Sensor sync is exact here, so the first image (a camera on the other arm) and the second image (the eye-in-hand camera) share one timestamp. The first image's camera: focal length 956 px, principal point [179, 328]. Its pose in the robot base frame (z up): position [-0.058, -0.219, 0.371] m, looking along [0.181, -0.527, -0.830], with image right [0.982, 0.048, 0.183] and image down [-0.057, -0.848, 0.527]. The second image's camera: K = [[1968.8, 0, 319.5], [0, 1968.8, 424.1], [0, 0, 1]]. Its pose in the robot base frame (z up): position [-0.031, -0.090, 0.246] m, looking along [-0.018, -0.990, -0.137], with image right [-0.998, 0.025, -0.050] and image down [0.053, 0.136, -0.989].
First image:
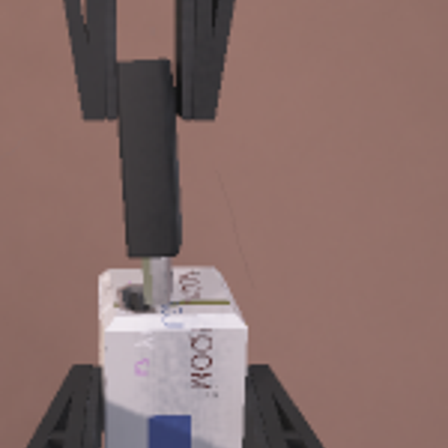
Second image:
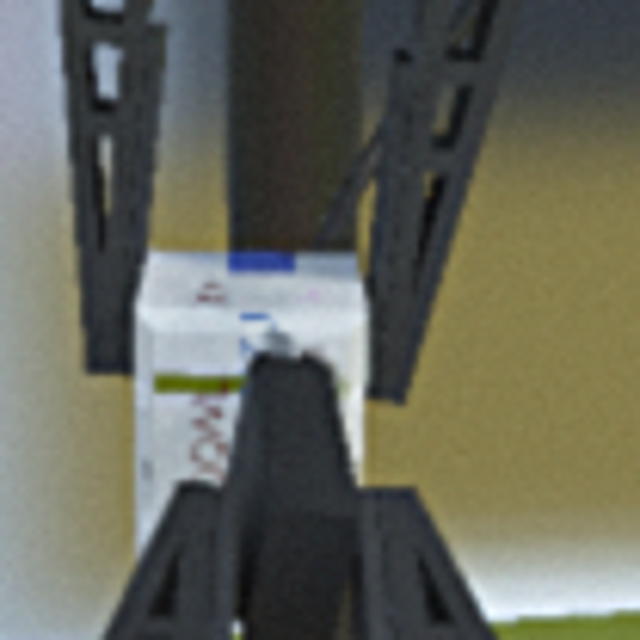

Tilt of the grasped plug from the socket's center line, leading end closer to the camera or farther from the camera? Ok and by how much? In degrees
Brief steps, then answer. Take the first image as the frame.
If it were straight, the grasped plug would be seen about 70° from end-on
It's seen about 78° from end-on
Its rear end leans 78 - 70 = 8° farther from the camera, so its leading end points closer to the camera
Answer: closer, 8°

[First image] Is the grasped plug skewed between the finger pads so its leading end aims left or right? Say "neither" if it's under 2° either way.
right

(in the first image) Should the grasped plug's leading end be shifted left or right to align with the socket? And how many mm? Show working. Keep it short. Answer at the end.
Leading end at [159, 298], socket at [135, 298]
Gap along the axis ≈ 1.0 mm
Pushed straight in, it lands at [159, 303]
Its miss has a component of 23.9 px right
Scale that way ≈ 5.35 px/mm
Offset = 23.9 / 5.35 = 4.5 mm
Answer: left, 4.5 mm

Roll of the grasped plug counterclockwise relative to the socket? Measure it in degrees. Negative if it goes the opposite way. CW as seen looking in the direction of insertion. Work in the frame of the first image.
-10

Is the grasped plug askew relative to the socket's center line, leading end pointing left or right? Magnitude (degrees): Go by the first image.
right, 4°

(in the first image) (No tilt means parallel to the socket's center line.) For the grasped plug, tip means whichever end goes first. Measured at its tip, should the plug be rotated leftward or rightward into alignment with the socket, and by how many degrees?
Leftward, 4°

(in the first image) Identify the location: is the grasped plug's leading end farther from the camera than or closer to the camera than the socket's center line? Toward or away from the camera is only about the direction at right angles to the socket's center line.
closer
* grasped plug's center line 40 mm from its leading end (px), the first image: [145, 75]
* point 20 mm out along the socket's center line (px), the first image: [134, 194]
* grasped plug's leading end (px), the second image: [272, 387]
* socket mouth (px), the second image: [309, 412]
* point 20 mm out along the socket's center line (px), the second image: [314, 472]
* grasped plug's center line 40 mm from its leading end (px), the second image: [298, 570]
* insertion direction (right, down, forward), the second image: [-0.03, -0.31, 0.95]
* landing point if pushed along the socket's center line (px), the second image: [272, 384]
